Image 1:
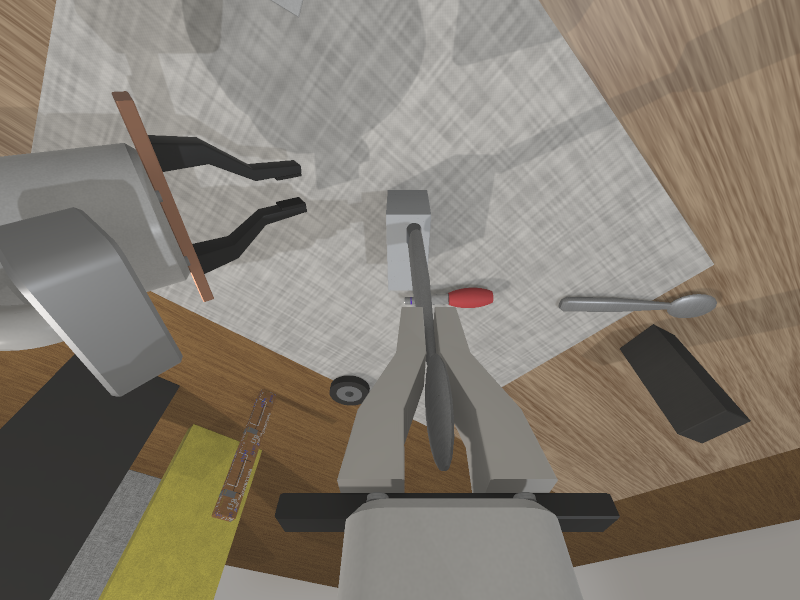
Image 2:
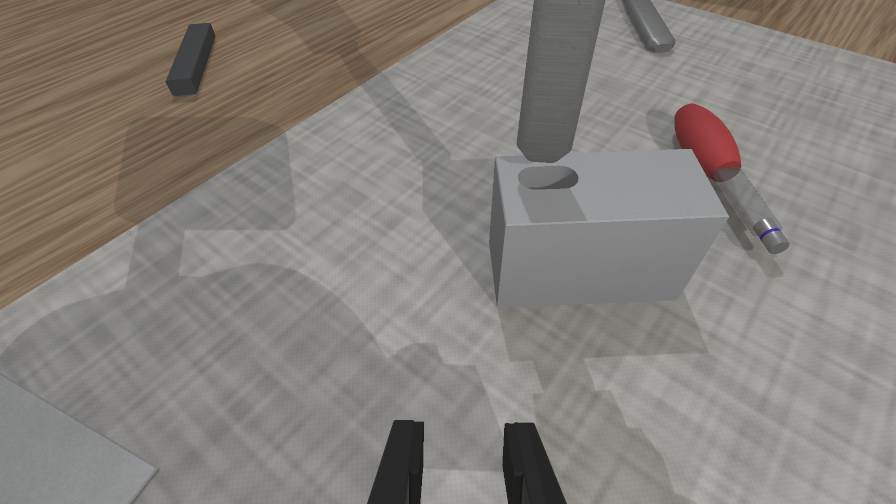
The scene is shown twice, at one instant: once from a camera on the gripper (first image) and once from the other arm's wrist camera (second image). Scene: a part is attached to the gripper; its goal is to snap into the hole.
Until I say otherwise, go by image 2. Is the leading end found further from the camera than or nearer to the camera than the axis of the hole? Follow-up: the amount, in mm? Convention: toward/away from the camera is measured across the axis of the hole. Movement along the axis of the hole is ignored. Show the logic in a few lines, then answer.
Image 2: leading end at x=542, y=157, hole at x=548, y=177
Image 1: leading end at x=414, y=237, hole at x=413, y=235
Let g be the gap along the axis, d the offset away from image 2's camera, and s the offset to the right in image 2
s ≈ -2.6 mm
In image 2 it looks 5.0 mm out along the axis: 0.75 g + 0.66 d + 0.01 s = 5.0
In image 1 it looks 0.3 mm across the axis (right is positive): 0.94 d - 0.35 s = 0.3
Solving: g = 7.3 mm, d = -0.6 mm
Answer: nearer, 0.6 mm

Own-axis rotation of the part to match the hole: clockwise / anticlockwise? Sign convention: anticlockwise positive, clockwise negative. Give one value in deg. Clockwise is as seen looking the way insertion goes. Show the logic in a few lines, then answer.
Across its leading end, its midline runs from x=525, y=156 to x=558, y=158
Matched to the hole, that would run from x=525, y=158 to x=558, y=157
So it's rolled about 9° clockwise
Answer: +9

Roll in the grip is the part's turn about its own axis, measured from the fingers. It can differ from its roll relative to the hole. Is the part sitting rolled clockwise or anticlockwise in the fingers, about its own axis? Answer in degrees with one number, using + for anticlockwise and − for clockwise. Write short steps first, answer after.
Across its leading end, its midline runs from x=525, y=156 to x=558, y=158
Square in the fingers, that would run from x=525, y=158 to x=558, y=157
So it's rolled about 9° clockwise
Answer: -9

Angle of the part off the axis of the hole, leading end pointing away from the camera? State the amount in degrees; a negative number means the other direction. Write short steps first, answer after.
If it were straight, the part would be seen about 51° from end-on
It's seen about 53° from end-on
Its rear end leans 53 - 51 = 2° further from the camera, so its leading end points nearer to the camera
Answer: -2
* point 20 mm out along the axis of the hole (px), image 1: x=414, y=251
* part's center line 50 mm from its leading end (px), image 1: x=421, y=287
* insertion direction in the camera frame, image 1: [0.00, -0.63, 0.78]
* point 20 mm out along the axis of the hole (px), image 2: x=559, y=117
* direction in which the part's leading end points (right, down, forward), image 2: [0.00, 0.66, 0.75]
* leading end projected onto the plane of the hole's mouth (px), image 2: x=538, y=177
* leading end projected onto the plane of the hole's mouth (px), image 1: x=414, y=231
